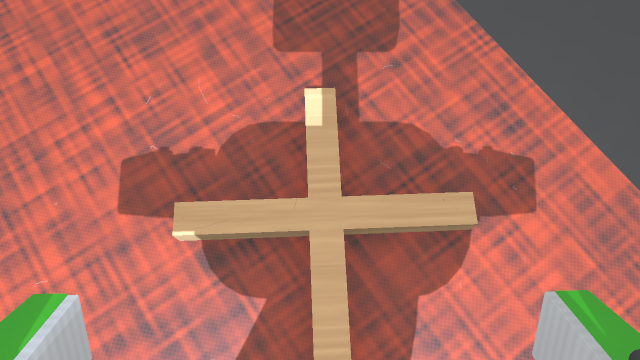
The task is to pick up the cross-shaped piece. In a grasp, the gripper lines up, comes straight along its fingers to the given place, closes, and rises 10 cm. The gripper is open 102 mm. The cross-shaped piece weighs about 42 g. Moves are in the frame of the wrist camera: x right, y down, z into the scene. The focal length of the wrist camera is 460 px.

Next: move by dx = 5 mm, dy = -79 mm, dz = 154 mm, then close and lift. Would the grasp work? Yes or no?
Yes

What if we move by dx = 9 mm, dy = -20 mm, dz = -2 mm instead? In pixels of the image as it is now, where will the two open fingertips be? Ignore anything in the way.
[122, 240] and [582, 237]

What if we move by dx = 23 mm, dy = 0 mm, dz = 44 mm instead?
[228, 283] and [545, 281]

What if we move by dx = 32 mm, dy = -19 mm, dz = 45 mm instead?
[257, 224] and [572, 223]

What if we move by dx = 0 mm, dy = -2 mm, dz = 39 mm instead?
[150, 279] and [478, 277]
